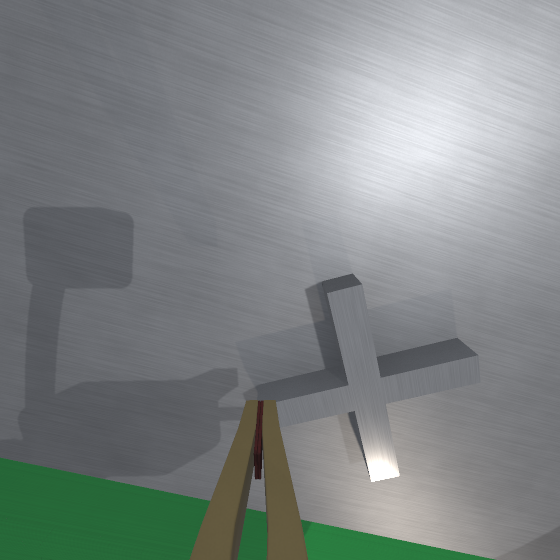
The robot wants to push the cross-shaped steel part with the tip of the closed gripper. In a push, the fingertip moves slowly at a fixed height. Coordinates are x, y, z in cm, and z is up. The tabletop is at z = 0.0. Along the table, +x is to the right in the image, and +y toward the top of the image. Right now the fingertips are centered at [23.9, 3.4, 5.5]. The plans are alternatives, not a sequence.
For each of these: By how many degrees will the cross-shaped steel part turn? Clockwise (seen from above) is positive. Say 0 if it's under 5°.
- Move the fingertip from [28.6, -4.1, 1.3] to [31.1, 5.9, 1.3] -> 24
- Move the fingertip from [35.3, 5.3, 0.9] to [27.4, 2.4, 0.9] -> -25
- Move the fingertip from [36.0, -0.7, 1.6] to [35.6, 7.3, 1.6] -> -35
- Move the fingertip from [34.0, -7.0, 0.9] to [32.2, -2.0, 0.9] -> 0
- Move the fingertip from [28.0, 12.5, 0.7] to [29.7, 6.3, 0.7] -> 0
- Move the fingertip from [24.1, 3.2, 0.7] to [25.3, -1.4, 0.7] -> -24
